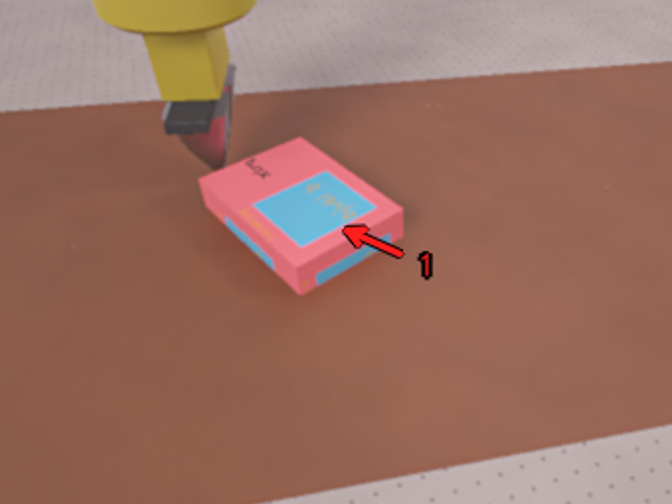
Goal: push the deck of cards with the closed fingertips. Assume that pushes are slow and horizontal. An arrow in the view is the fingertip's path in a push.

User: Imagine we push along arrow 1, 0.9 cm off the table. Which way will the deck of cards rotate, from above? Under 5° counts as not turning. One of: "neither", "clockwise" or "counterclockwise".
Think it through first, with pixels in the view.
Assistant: The push goes from (400, 253) to (347, 230).
In the view, it goes mostly left.
The center of mass is at (300, 207).
The push's line passes through the center of mass.
Pushing left, through the center of mass, slides it with almost no turn.
Answer: neither
